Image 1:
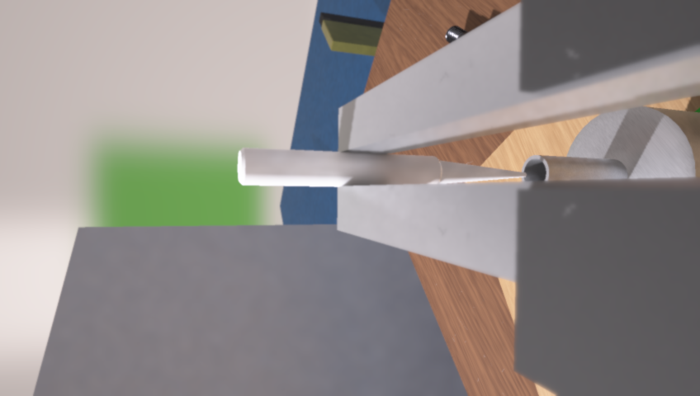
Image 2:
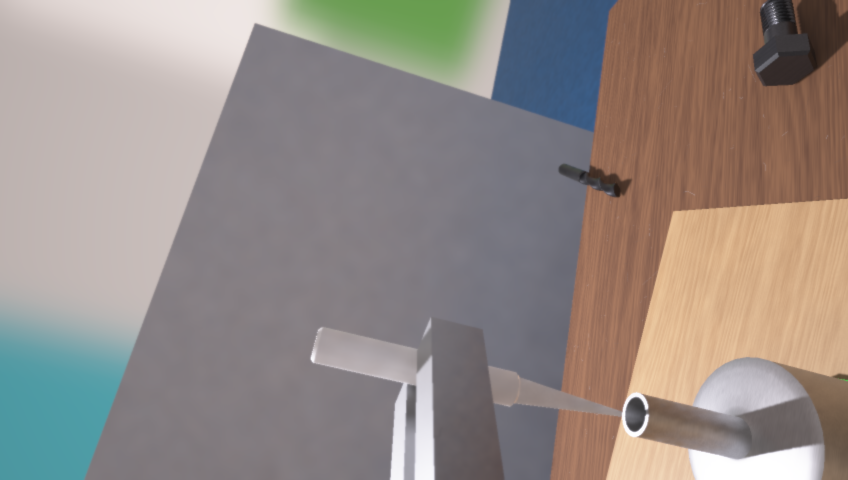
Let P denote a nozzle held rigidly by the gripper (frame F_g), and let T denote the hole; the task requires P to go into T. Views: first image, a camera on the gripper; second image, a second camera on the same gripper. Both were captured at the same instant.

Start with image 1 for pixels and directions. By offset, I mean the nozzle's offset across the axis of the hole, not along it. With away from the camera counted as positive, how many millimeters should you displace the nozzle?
1 mm
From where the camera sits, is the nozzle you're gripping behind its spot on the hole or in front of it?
In front
